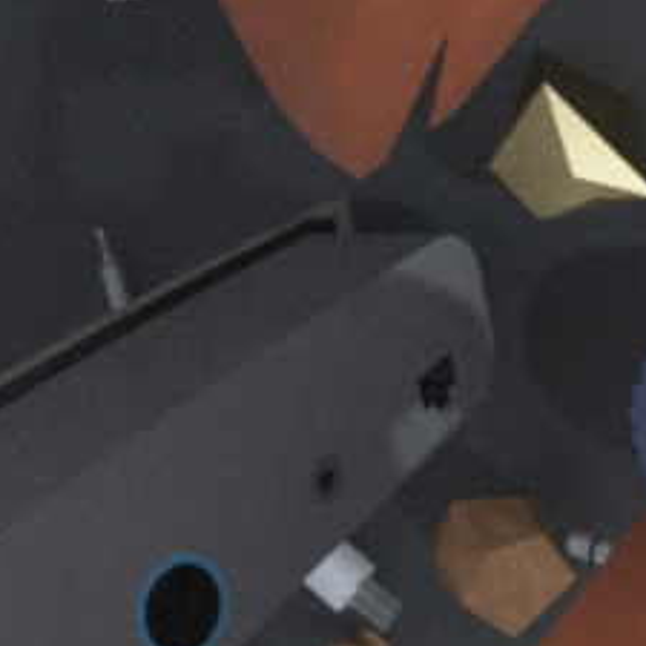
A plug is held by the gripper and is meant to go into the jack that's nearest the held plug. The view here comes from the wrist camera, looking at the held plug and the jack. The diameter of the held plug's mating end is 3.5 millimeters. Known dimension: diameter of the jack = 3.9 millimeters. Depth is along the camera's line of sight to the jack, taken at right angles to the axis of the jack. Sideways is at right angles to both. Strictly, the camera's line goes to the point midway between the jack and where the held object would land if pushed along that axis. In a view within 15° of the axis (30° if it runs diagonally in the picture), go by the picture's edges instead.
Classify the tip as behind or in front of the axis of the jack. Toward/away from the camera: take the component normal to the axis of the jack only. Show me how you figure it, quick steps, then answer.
Tip at (571, 542), jack at (326, 480)
Gap along the axis ≈ 43.7 mm
Pushed straight in, it lands at (351, 493)
Its miss has a component of 27.4 px away from the viewer
Scale that way ≈ 3.82 px/mm
Offset = 27.4 / 3.82 = 7.2 mm
Answer: Behind
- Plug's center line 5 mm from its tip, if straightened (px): (602, 547)
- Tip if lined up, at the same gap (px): (551, 530)
